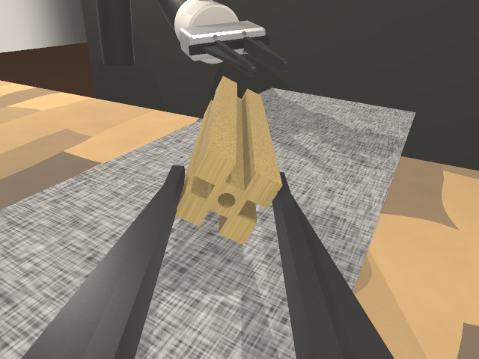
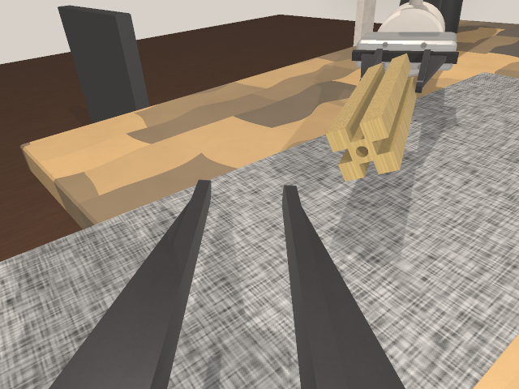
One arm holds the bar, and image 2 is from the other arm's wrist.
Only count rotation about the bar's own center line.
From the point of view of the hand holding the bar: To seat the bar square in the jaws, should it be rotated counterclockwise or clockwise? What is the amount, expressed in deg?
counterclockwise, 24 degrees

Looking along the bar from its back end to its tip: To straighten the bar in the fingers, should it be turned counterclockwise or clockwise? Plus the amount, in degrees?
counterclockwise, 24 degrees
